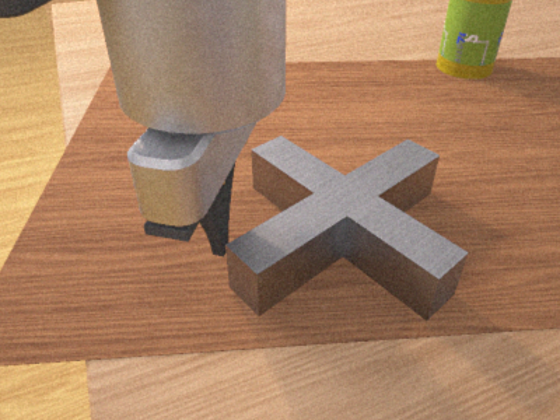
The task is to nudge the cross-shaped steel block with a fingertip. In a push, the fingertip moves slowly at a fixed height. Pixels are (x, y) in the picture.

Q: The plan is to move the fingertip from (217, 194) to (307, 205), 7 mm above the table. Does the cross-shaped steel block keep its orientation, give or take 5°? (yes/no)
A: no
